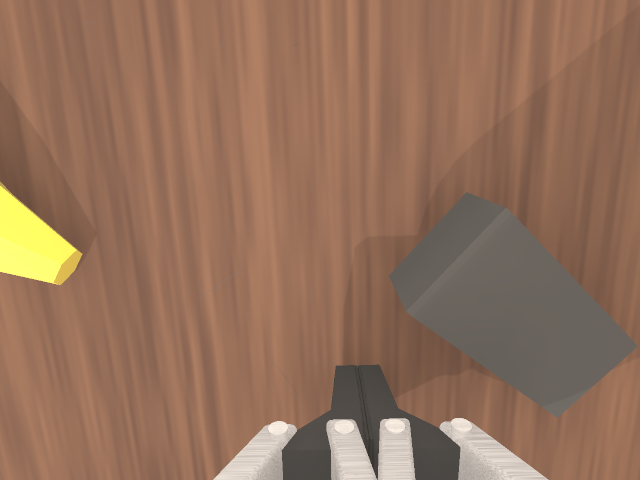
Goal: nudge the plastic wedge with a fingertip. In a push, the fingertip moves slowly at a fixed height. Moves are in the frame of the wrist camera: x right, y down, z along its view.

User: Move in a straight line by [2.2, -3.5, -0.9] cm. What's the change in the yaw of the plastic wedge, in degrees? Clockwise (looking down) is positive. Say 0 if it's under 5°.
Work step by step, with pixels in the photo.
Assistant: The push goes from [357, 391] to [438, 277].
In the photo, it goes mostly up.
The center of mass is at [502, 301]. Projected to the push's height, it's at [495, 295].
The push's line passes left of the center of mass.
Pushing up, left of the center of mass, turns it clockwise.
Answer: 34

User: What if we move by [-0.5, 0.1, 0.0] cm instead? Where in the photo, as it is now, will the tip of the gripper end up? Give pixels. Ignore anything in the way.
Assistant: [341, 393]

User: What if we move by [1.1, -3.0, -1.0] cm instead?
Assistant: [400, 297]
